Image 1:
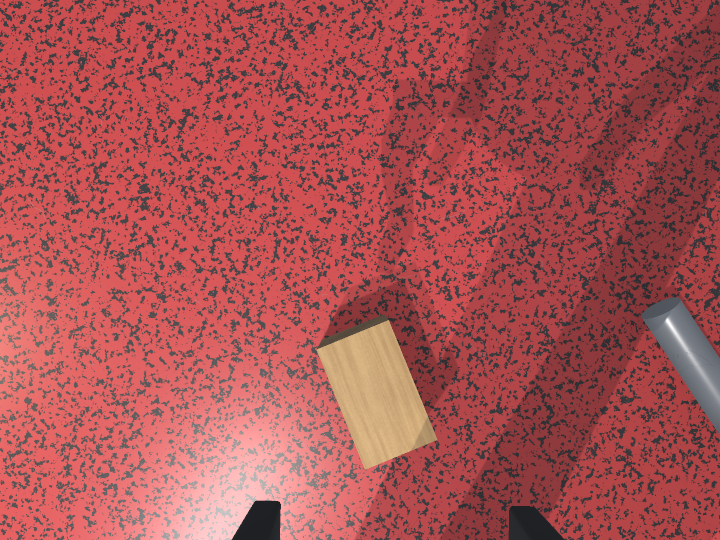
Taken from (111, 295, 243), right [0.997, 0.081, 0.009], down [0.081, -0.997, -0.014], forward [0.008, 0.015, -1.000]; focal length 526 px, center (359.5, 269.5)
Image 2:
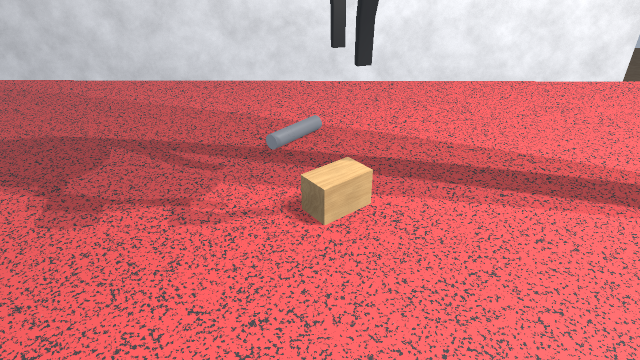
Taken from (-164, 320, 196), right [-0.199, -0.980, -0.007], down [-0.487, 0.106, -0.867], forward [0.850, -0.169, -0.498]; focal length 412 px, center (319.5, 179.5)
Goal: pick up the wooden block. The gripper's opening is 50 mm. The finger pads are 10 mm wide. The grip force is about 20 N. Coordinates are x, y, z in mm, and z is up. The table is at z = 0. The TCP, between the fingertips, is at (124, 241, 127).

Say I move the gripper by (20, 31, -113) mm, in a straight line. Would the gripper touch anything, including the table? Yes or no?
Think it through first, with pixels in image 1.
Path of the gripper's tip: (394, 527) to (426, 335)
Height above the table: 127 mm to 14 mm
After 100 mm, a finger hits the wooden block at (348, 337).
Answer: Yes

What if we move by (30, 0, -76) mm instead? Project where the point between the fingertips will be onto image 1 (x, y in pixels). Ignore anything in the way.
(461, 434)
